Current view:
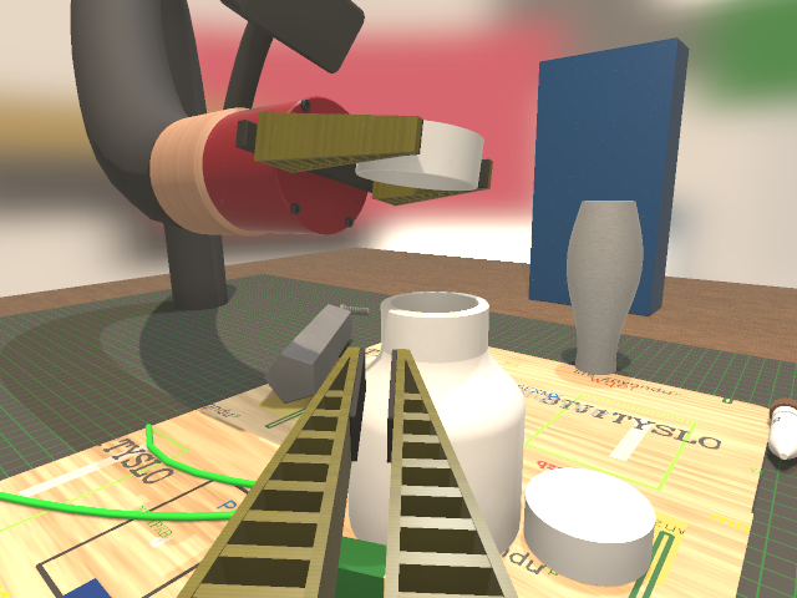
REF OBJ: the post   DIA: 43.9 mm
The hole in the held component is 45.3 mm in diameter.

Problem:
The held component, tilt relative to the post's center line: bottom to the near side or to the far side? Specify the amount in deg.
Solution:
near side, 6°

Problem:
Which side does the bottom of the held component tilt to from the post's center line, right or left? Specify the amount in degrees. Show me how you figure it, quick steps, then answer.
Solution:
Bottom at [416, 181]
10 mm back along its center line: [419, 155]
If it were straight, that would be at [416, 155]
The difference has a component of 3.2 px right
At about 2.55 px/mm, that's 3.2 / 2.55 = 1.3 mm
Its top leans asin(1.3 / 10) = 7° that way, so its bottom points left
So: left, 7°

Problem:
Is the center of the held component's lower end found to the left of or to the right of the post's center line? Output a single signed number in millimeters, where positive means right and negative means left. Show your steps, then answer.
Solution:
Bottom at [416, 181], post at [434, 301]
Gap along the axis ≈ 47.8 mm
Pushed straight on, it lands at [416, 299]
Its miss has a component of 17.5 px left
Scale that way ≈ 2.43 px/mm
Offset = 17.5 / 2.43 = 7.2 mm
So: -7.2
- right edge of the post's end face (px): [486, 302]
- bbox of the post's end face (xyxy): [382, 291, 486, 314]
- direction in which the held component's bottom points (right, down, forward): [-0.12, 0.99, 0.11]
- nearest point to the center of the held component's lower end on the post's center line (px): [434, 181]
